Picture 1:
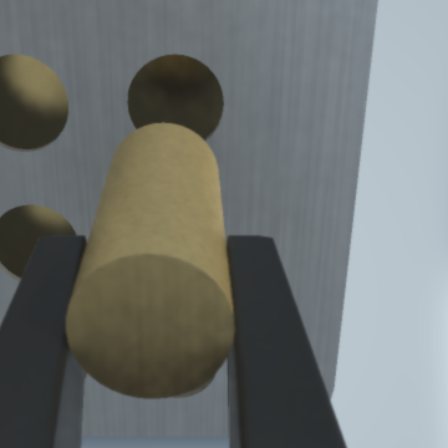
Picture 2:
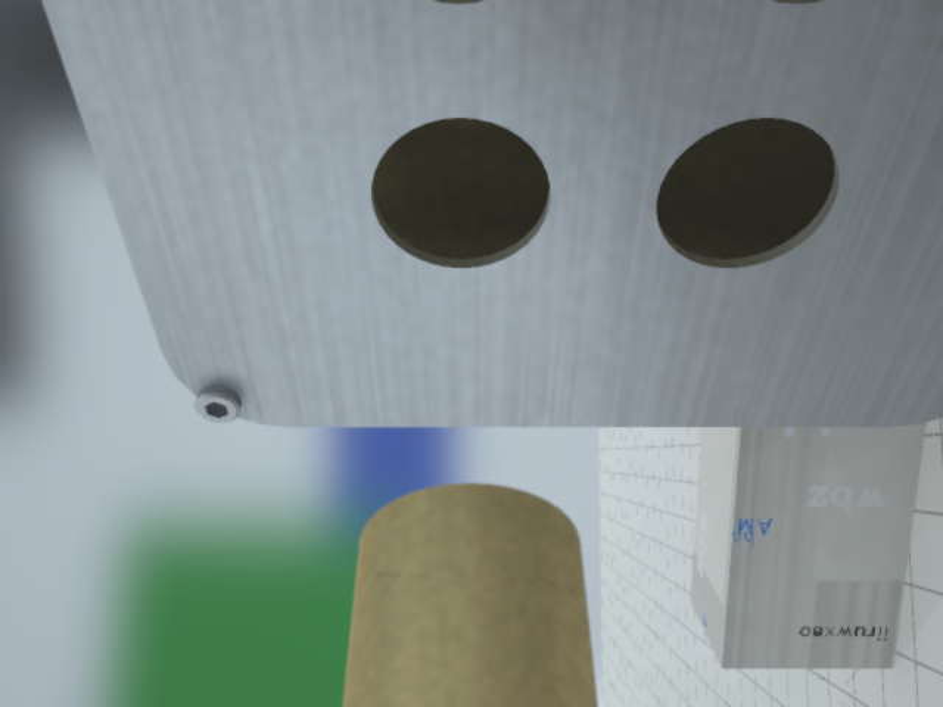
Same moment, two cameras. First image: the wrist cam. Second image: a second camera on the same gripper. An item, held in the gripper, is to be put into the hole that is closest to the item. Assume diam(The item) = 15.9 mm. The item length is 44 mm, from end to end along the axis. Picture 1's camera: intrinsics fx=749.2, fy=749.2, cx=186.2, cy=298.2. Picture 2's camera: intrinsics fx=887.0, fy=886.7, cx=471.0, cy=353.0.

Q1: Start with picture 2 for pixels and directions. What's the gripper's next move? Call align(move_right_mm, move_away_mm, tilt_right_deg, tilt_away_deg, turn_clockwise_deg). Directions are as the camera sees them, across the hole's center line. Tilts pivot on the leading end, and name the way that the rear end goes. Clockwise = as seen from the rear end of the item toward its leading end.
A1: align(-1.0, -0.2, 0, 0, 0)
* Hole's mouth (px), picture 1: [175, 104]
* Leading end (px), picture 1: [164, 176]
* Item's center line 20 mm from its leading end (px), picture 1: [159, 230]
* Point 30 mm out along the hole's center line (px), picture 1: [172, 149]
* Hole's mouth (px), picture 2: [460, 198]
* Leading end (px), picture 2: [470, 550]
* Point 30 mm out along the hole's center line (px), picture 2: [457, 404]
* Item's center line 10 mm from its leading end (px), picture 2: [470, 684]
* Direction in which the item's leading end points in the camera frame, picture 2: [0.00, -0.70, 0.72]
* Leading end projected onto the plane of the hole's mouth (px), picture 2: [470, 200]
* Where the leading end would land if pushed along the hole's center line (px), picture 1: [169, 103]
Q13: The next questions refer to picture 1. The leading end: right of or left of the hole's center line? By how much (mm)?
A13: 1.0 mm left
